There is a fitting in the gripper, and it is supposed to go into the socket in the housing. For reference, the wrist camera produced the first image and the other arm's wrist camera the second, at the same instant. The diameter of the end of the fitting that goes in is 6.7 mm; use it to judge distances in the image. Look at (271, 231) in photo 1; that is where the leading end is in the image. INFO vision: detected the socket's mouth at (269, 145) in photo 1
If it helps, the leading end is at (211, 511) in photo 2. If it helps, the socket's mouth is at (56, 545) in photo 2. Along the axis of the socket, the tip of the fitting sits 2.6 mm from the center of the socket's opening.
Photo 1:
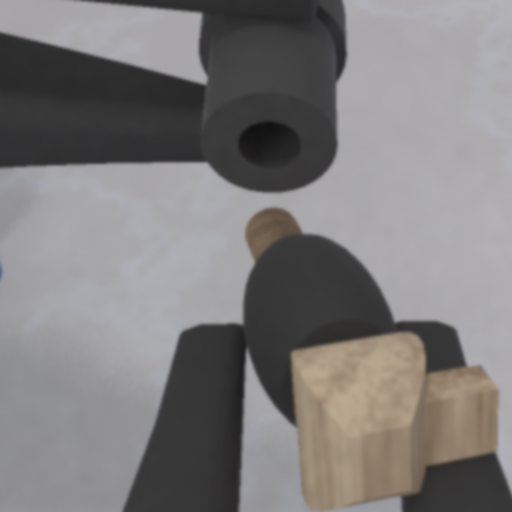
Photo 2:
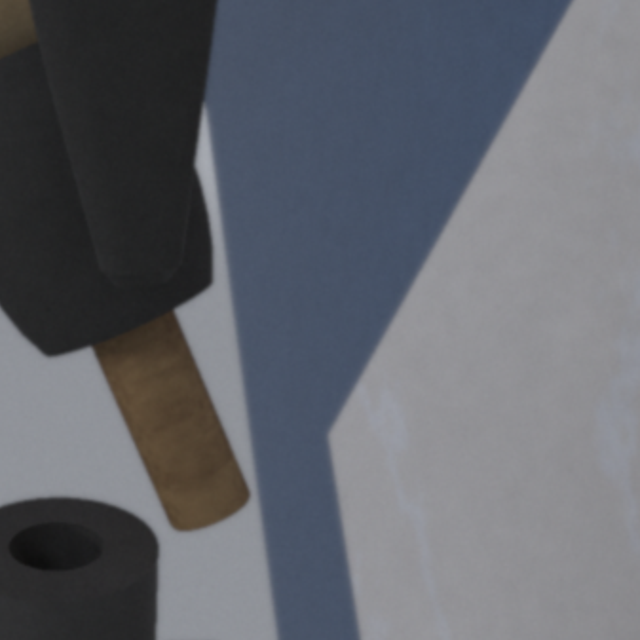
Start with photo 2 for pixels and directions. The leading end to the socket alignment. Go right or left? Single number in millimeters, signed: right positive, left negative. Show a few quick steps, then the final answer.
Leading end at (211, 511), socket at (56, 545)
Gap along the axis ≈ 2.6 mm
Pushed straight in, it lands at (210, 541)
Its miss has a component of 153.4 px right
Scale that way ≈ 12.92 px/mm
Offset = 153.4 / 12.92 = 11.9 mm
So: -11.9
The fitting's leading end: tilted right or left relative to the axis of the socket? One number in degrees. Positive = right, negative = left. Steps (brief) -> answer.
Leading end at (211, 511)
30 mm back along its center line: (50, 137)
If it were straight, that would be at (232, 109)
The difference has a component of 181.4 px left
At about 14.79 px/mm, that's 181.4 / 14.79 = 12.3 mm
Its rear end leans asin(12.3 / 30) = 24° that way, so its leading end points right
So: 24
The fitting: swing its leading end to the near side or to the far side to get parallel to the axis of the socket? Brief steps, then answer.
If it were straight, the fitting would be seen about 61° from end-on
It's seen about 72° from end-on
Its rear end leans 72 - 61 = 11° to the far side, so its leading end points to the near side
So: Far side
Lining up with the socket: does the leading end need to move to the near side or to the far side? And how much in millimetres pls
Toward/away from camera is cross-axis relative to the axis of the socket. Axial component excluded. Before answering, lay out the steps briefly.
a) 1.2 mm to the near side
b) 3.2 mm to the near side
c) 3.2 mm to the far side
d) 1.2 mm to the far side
Photo 2: leading end at (211, 511), socket at (56, 545)
Photo 1: leading end at (271, 231), socket at (269, 145)
Let g be the gap along the axis, d the offset away from photo 2's camera, and s the offset to the right in photo 2
s ≈ 11.9 mm
In photo 2 it looks 2.4 mm out along the axis: 0.86 g + 0.51 d - 0.04 s = 2.4
In photo 1 it looks 0.6 mm across the axis (right is positive): 1.0 d - 0.05 s = 0.6
Solving: g = 2.6 mm, d = 1.2 mm
So: a
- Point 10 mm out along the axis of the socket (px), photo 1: (267, 206)
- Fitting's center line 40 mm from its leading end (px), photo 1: (354, 407)
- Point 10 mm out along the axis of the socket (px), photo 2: (54, 428)
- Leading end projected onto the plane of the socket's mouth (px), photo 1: (271, 216)
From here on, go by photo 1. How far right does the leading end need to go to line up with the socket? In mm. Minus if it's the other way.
-0.6
